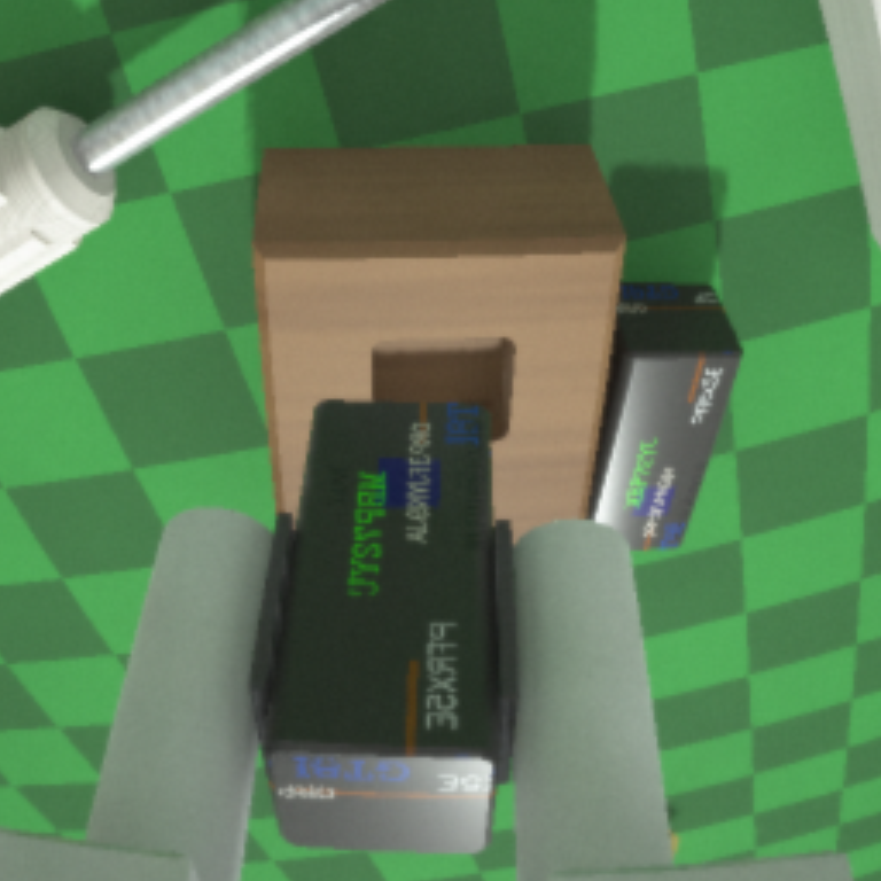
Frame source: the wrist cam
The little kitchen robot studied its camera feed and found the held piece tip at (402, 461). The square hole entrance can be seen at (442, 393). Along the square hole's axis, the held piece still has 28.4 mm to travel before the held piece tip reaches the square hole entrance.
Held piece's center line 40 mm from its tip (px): (386, 737)
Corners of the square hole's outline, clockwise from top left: (370, 340), (516, 336), (508, 440), (372, 445)
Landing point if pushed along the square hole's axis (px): (392, 321)
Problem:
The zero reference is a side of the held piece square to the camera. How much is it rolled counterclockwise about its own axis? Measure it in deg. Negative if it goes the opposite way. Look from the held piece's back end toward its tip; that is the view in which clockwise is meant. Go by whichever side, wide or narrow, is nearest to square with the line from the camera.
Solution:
2.7
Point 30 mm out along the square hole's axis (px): (460, 543)
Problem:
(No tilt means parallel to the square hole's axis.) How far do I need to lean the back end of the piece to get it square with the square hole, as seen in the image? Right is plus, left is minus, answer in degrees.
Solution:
5.1°
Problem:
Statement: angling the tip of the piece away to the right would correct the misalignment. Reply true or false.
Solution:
false
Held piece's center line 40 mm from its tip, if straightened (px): (423, 740)
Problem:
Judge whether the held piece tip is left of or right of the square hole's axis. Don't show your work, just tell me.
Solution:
Left
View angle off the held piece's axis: 44.1°
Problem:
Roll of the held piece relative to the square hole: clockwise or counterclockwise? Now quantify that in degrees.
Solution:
Counterclockwise, 0.4°
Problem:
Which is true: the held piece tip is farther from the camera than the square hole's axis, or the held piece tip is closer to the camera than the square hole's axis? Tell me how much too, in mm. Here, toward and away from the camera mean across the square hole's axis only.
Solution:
Closer, 15 mm
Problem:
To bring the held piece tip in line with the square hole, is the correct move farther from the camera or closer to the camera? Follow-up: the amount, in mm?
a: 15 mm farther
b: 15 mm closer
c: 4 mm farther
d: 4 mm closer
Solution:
a
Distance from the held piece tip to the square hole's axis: 16 mm
